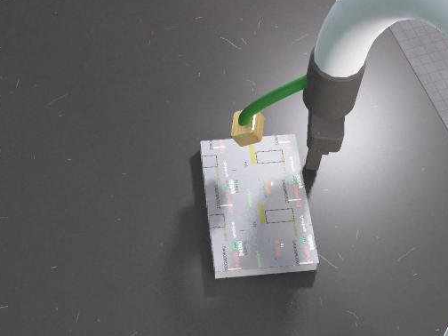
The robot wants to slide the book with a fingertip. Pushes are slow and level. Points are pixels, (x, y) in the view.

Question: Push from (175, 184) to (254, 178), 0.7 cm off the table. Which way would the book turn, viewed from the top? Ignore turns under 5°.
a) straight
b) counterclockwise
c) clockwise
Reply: c
